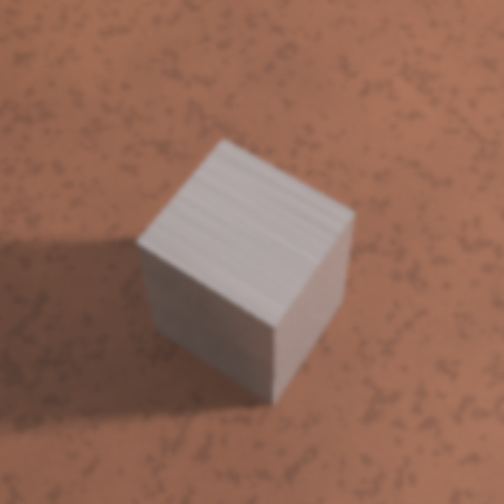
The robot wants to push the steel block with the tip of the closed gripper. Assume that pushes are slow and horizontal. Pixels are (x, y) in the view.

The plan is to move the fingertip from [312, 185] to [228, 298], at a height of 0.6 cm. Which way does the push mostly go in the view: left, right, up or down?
down

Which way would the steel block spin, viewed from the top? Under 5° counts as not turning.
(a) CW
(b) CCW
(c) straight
b
